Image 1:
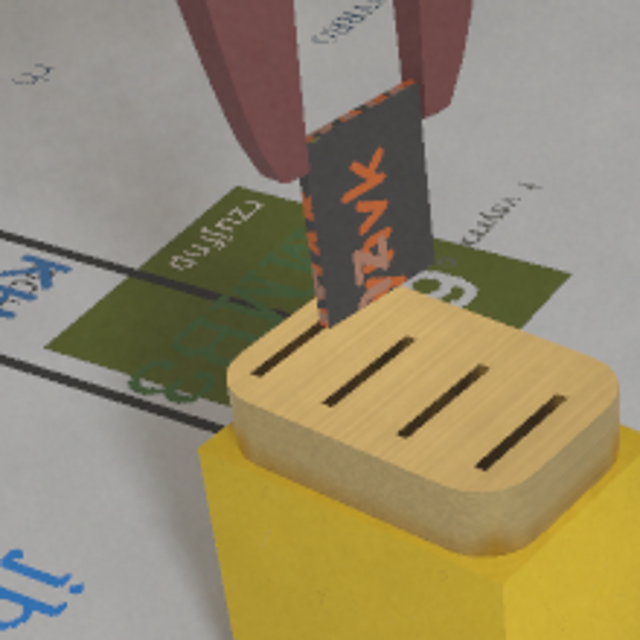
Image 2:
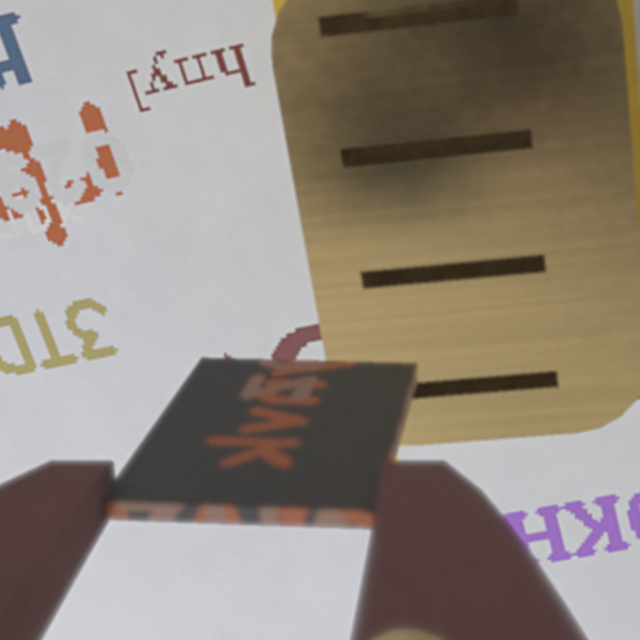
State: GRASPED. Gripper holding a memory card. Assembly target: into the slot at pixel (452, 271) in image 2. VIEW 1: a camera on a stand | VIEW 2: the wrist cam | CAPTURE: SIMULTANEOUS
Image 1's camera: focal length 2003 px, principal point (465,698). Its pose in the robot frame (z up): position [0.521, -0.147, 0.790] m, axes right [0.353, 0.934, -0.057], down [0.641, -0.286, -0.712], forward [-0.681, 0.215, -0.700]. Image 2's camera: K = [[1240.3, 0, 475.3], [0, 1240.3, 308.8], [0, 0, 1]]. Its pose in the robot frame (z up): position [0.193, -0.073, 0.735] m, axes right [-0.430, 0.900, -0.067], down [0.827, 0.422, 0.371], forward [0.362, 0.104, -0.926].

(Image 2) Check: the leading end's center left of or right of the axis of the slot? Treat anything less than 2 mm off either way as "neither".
Left
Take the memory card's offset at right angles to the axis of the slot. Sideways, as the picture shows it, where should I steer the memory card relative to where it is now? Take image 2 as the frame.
Further right
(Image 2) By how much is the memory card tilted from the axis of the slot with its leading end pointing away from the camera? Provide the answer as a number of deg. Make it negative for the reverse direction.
0.9
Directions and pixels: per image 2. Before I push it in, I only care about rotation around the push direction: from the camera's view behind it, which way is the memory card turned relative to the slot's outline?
Clockwise
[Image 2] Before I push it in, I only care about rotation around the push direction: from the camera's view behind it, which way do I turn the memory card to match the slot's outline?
Counterclockwise
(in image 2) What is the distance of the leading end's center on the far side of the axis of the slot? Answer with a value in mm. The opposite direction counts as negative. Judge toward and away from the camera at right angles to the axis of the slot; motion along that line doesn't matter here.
5.5
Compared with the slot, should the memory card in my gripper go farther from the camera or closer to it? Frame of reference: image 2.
It should go closer to the camera.
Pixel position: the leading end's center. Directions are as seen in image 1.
(378,294)
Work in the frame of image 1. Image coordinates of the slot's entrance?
(444,400)
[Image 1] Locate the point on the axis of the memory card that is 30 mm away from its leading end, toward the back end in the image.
(358,123)
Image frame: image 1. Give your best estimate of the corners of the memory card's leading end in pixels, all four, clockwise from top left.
(320,325), (426,260), (435,264), (329,330)
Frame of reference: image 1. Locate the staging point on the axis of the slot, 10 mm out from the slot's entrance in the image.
(440,352)
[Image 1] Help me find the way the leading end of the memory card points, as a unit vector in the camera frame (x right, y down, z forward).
[0.07, 0.72, 0.69]
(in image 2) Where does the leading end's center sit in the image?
(309,368)
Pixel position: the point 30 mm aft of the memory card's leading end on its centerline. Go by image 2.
(243,503)
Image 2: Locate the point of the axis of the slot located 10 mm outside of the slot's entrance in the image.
(446,299)
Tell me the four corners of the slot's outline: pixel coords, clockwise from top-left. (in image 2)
(360,271), (544,254), (546,272), (363,289)
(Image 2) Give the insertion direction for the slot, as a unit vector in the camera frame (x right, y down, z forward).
[0.07, -0.37, 0.93]
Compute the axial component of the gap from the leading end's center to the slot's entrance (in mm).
29.0 mm
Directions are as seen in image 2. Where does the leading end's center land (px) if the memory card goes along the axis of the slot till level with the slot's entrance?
(351,277)
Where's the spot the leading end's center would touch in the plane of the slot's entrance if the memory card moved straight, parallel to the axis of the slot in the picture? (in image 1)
(393,439)
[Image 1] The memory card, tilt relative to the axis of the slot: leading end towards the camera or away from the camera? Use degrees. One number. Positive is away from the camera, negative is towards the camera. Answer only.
-0.7
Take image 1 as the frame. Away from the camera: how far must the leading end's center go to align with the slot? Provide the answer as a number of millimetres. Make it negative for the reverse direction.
9.8
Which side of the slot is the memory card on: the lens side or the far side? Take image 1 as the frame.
the lens side
